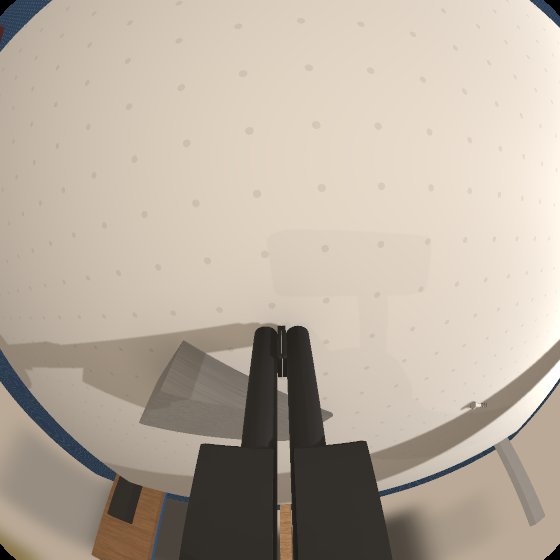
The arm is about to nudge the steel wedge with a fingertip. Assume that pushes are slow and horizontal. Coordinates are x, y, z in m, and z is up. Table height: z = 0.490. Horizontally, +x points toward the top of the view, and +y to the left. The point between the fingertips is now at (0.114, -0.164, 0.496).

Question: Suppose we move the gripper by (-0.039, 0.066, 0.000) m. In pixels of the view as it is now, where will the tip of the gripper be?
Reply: (174, 379)

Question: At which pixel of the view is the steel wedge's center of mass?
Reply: (222, 407)

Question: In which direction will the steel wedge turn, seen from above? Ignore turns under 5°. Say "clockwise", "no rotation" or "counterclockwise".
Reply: counterclockwise
